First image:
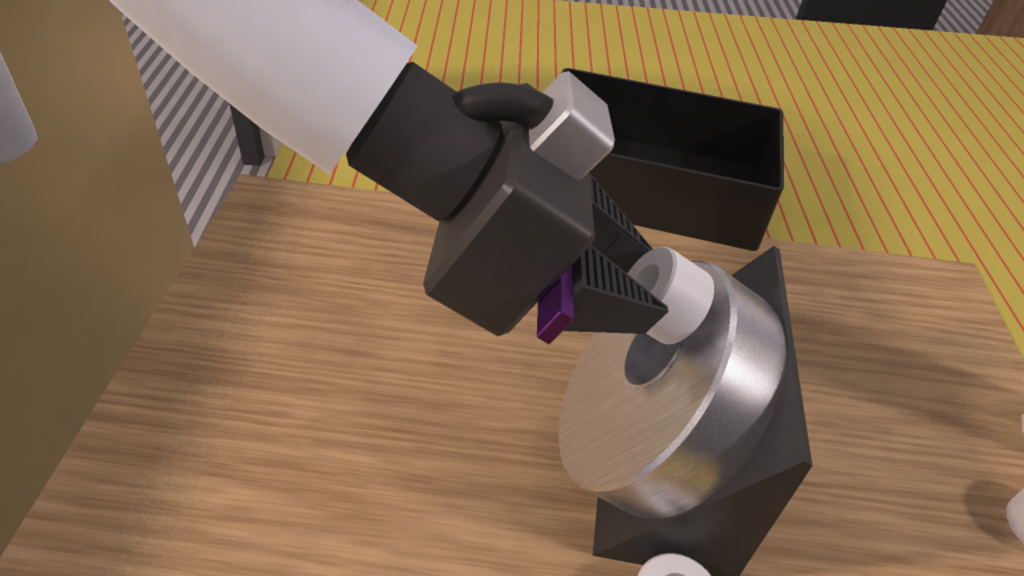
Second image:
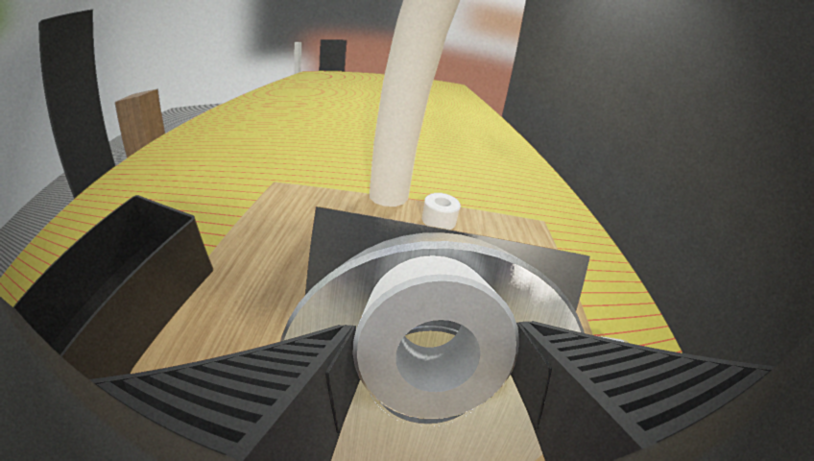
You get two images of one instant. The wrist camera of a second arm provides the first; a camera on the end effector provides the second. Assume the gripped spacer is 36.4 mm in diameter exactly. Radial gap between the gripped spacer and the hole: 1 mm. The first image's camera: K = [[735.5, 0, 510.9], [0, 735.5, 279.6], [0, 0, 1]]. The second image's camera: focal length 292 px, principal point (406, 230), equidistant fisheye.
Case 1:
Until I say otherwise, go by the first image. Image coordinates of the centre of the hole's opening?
(652, 347)
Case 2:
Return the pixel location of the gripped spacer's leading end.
(682, 306)
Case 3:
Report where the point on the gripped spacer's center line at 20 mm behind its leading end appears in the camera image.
(648, 285)
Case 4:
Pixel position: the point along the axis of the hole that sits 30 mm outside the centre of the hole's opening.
(602, 314)
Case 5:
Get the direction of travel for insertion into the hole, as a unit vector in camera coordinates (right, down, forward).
[0.80, 0.51, 0.31]
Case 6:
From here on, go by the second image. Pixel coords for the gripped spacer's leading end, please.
(430, 319)
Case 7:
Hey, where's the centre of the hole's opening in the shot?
(429, 382)
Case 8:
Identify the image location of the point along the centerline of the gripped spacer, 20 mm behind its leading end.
(437, 352)
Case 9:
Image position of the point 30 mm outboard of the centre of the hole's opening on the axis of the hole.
(429, 446)
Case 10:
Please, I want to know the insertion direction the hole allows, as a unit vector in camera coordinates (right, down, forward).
[0.06, -0.08, 1.00]
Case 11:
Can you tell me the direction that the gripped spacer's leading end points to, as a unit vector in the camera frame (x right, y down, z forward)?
[0.01, -0.08, 1.00]
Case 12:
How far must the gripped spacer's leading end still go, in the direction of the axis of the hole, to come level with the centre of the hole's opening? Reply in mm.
5.5 mm
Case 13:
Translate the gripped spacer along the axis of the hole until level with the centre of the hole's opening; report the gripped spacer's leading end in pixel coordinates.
(430, 312)
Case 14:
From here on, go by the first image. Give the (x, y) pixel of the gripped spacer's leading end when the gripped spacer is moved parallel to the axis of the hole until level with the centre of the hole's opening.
(692, 313)
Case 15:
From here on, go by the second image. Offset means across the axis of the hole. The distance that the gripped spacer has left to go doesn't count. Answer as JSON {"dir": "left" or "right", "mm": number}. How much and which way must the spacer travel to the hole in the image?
{"dir": "left", "mm": 1.1}
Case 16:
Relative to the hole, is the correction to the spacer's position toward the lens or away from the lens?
Away from the lens
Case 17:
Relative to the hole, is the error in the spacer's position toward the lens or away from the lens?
Toward the lens
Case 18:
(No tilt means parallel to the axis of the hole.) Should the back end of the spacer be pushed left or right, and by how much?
Left, 3°
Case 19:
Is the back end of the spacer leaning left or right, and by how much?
Right, 3°
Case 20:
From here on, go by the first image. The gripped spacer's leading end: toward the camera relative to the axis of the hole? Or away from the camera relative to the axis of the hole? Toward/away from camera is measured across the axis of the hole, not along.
toward
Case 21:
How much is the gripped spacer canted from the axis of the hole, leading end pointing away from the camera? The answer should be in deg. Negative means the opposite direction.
3
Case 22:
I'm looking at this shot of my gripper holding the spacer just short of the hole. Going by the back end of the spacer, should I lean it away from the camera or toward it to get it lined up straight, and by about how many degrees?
Away from the camera, 3°
